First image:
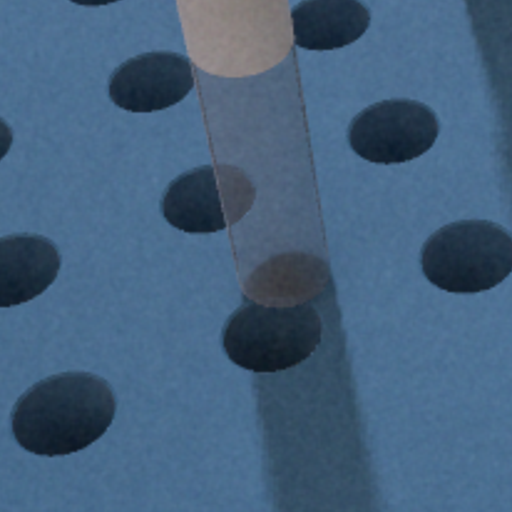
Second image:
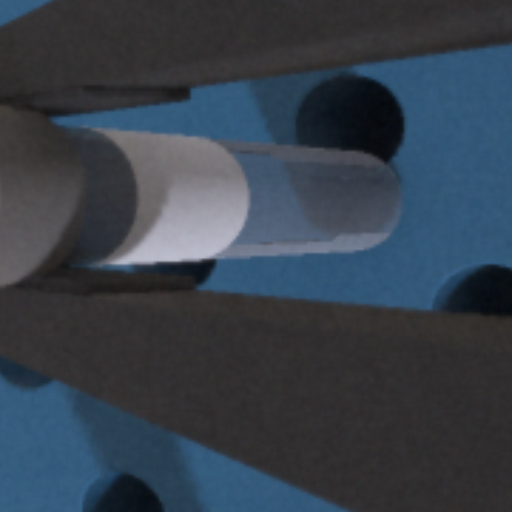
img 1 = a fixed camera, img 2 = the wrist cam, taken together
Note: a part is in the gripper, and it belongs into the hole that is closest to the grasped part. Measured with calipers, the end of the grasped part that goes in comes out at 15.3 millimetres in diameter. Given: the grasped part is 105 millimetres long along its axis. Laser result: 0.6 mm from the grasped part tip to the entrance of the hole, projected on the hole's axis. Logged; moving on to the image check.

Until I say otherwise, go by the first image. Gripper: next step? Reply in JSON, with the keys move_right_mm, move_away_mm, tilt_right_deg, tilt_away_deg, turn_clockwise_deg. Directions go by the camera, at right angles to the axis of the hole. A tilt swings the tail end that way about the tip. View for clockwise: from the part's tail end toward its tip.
{"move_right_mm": -4.4, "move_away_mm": -10.8, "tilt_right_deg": -3, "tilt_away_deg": 3, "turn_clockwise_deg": 0}
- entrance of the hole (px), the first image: (272, 332)
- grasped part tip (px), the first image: (285, 275)
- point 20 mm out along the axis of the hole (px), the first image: (248, 247)
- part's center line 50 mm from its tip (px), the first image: (242, 51)
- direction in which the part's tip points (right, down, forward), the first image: [-0.01, 0.67, 0.74]
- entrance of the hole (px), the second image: (347, 125)
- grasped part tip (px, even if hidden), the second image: (352, 201)
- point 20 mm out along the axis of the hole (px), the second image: (300, 121)
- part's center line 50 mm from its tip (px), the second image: (196, 198)
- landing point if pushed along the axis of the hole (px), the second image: (353, 201)
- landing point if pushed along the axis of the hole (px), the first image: (285, 278)
